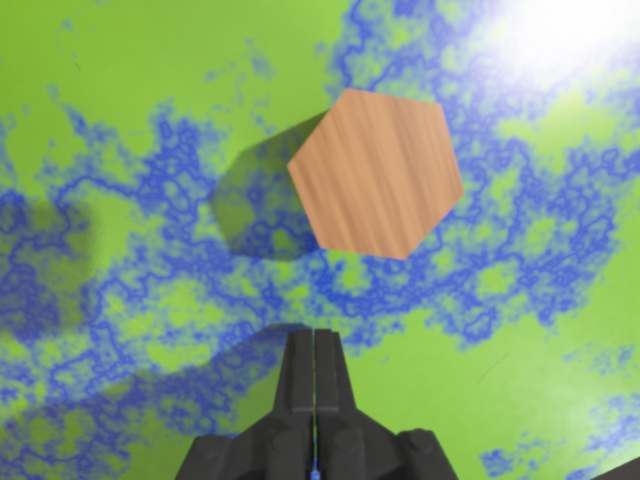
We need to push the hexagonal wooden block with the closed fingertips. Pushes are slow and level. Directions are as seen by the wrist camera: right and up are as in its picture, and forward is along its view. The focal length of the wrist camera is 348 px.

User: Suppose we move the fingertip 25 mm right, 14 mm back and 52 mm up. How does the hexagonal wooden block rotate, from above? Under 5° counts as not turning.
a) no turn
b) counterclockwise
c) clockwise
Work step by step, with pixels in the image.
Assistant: The push goes from [313, 356] to [404, 183].
In the image, it goes mostly up.
The center of mass is at [364, 172]. Projected to the push's height, it's at [359, 169].
The push's line passes right of the center of mass.
Pushing up, right of the center of mass, turns it counterclockwise.
Answer: b

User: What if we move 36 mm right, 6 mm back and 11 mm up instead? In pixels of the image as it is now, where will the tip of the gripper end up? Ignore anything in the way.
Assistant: [436, 327]
